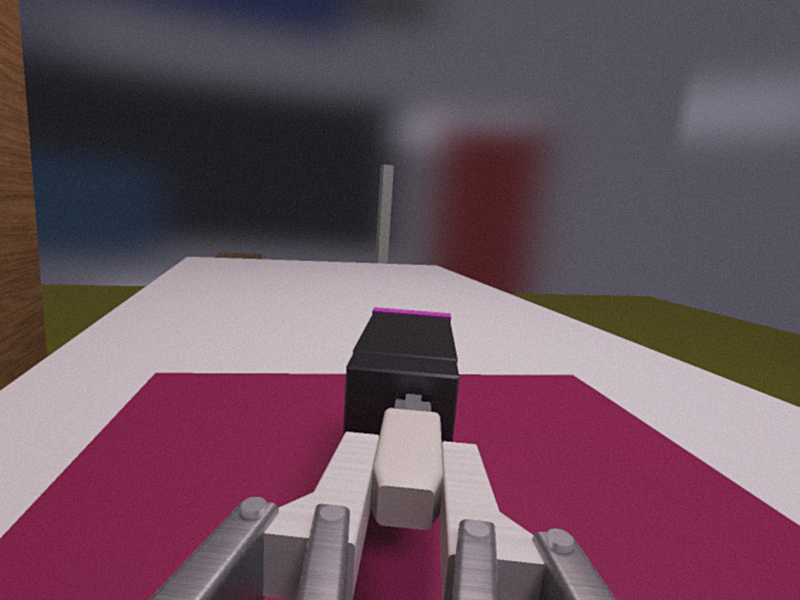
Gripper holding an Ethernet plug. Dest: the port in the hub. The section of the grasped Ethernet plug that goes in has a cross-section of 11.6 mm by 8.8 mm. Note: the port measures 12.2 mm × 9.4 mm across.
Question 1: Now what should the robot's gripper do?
It's lined up and straight, so guide it straight in.
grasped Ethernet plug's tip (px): (412, 409)
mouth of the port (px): (413, 403)
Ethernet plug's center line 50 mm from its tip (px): (405, 500)
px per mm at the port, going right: 2.9
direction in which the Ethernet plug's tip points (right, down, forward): [0.07, -0.19, 0.98]
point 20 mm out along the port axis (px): (411, 429)
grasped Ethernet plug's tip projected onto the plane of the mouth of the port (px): (413, 402)
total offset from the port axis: 0.3 mm
